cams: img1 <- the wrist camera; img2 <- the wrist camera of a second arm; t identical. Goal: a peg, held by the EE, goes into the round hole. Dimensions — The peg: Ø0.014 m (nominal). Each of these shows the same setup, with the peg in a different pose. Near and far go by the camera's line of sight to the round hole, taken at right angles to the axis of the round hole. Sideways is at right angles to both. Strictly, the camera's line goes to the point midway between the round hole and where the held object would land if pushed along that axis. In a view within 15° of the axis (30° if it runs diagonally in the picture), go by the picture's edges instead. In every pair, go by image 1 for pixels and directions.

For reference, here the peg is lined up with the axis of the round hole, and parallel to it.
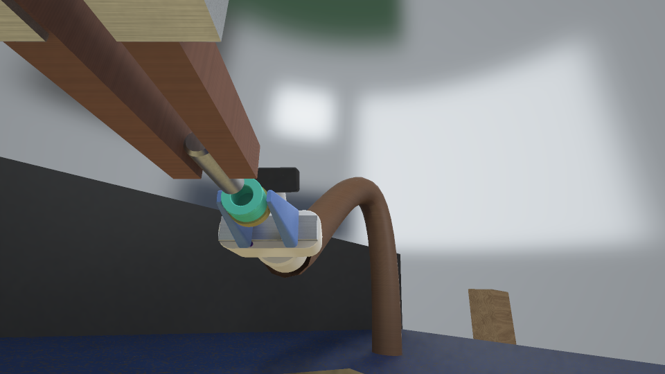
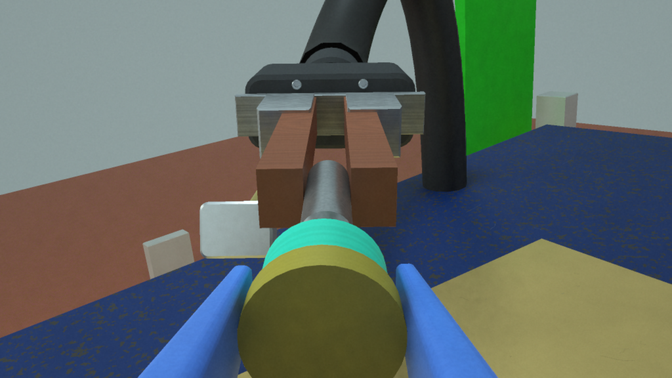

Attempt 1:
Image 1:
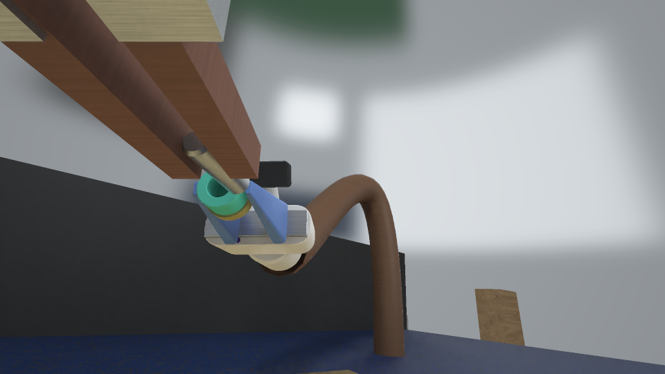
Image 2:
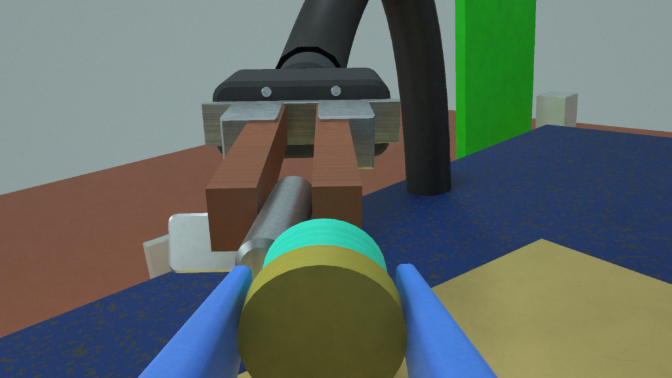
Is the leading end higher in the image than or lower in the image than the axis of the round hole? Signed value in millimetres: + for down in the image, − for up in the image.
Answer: 1.3
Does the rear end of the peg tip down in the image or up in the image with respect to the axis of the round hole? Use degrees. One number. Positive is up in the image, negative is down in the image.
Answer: 0.2
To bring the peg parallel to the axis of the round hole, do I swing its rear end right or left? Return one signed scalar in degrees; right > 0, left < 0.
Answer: 4.7
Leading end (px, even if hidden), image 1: (238, 184)
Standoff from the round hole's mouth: 5.9 mm

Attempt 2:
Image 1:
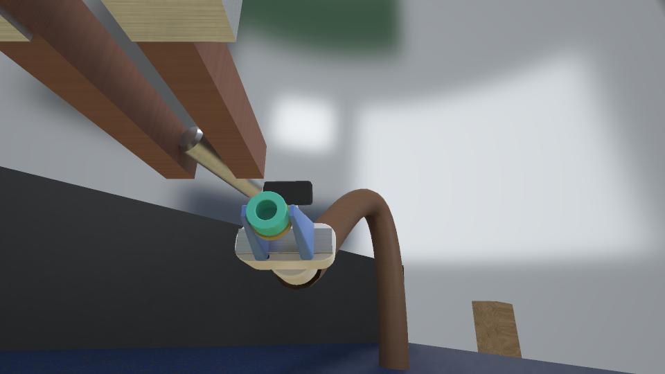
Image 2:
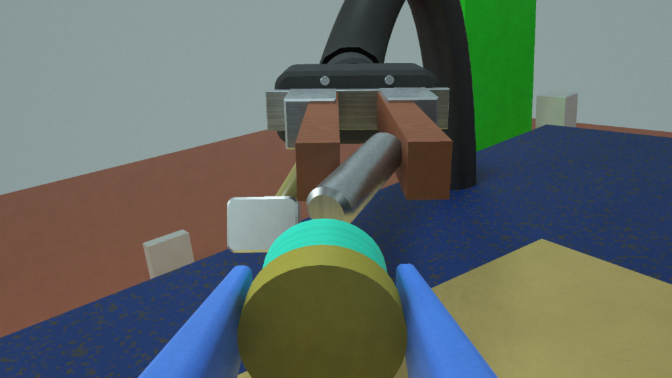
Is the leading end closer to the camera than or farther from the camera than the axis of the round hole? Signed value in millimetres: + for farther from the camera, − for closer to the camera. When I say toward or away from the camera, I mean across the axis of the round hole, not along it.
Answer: 1.8
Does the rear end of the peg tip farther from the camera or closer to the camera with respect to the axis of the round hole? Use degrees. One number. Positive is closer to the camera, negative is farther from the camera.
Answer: -19.5
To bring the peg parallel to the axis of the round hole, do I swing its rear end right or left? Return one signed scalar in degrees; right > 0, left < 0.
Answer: 17.3
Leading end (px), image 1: (255, 187)
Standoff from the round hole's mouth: 30.6 mm
